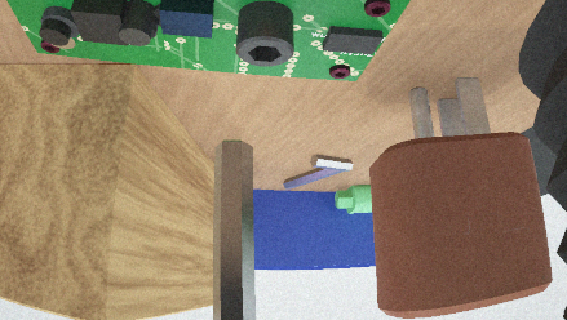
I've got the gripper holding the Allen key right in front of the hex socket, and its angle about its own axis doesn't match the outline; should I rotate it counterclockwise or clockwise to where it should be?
Rotate it 10° clockwise.
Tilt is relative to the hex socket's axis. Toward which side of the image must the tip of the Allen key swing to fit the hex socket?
Right
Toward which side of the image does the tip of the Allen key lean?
Left
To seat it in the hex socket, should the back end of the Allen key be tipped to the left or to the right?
left
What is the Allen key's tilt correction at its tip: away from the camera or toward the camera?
The tip needs 4° toward the camera.
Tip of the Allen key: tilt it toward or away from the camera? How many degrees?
Toward, 4°
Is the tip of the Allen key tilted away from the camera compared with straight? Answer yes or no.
yes
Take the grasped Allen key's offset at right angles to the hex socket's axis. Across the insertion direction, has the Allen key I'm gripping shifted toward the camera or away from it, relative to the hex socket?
It has shifted toward the camera.
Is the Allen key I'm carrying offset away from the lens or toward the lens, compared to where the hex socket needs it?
It's offset toward the lens.
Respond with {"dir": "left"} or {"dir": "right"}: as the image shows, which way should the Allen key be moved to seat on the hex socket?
{"dir": "right"}
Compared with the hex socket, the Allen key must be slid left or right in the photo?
Right
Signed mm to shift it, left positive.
-3.9 mm
